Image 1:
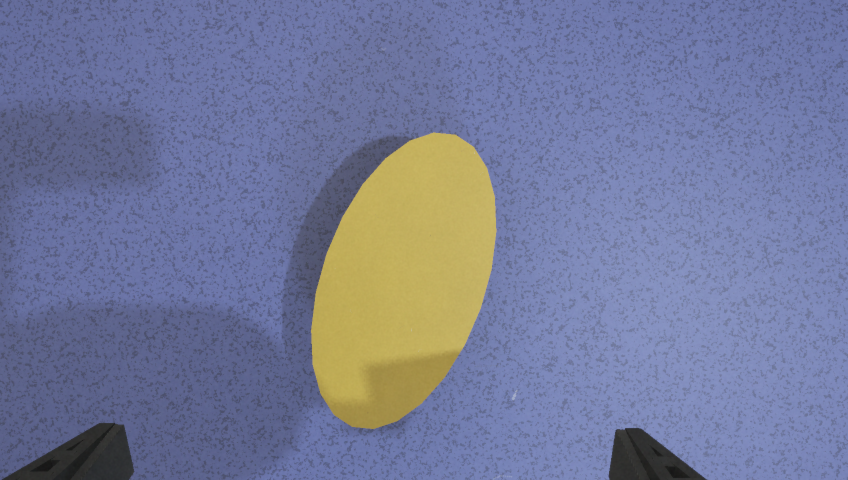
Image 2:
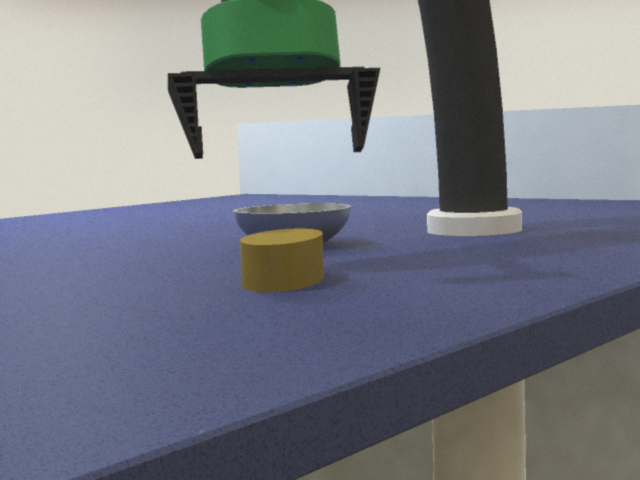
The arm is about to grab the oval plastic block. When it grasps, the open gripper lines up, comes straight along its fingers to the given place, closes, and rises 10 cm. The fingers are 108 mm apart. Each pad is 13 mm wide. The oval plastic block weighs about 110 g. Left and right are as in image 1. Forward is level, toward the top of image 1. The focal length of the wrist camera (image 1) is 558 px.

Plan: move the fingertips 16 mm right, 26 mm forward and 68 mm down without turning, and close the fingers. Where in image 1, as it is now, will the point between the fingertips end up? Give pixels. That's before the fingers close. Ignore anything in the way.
[436, 299]

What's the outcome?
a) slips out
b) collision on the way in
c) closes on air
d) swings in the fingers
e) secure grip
e

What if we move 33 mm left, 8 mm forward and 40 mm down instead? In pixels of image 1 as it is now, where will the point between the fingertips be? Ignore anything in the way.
[272, 370]

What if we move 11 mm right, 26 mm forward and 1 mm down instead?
[419, 334]

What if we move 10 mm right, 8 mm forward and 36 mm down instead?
[416, 375]

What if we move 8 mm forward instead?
[370, 413]

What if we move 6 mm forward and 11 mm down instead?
[374, 406]
